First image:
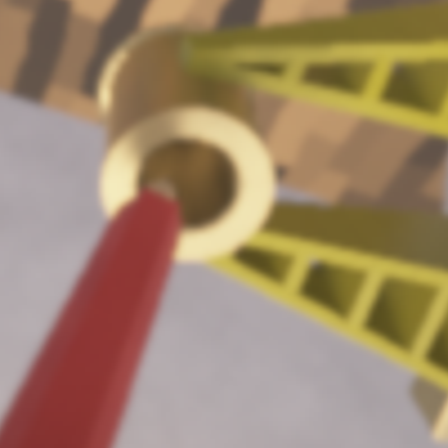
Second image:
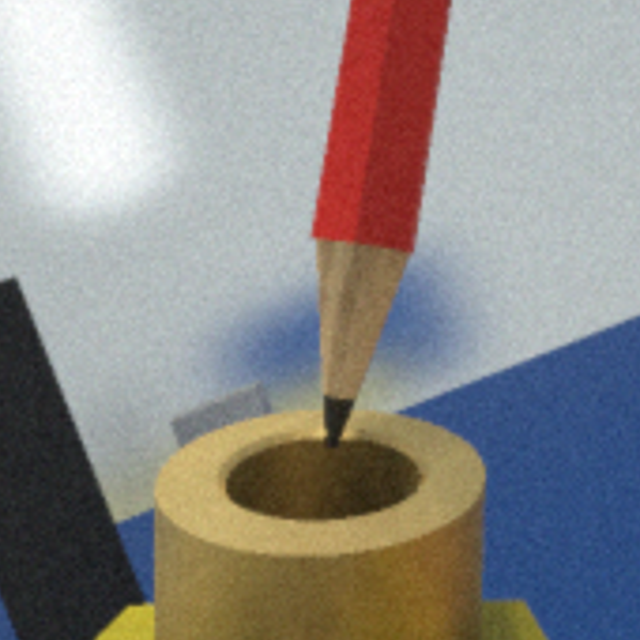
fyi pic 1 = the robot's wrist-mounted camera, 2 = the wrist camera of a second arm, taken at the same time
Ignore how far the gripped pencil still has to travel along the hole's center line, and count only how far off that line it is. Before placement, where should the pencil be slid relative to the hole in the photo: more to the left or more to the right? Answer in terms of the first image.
It should be slid more to the right.

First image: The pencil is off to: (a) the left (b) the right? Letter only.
a

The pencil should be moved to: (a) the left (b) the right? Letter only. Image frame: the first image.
b

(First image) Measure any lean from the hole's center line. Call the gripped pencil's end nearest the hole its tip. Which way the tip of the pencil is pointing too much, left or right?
It points too much to the right.

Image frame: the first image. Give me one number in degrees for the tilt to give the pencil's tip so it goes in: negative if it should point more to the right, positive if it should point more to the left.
+9°

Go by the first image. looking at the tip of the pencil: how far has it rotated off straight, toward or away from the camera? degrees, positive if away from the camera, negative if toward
+12°

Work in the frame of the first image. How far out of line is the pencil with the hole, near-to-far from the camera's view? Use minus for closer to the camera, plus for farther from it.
-1.5 mm

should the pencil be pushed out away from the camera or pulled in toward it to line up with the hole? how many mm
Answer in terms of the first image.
pushed out away from the camera, 1.5 mm
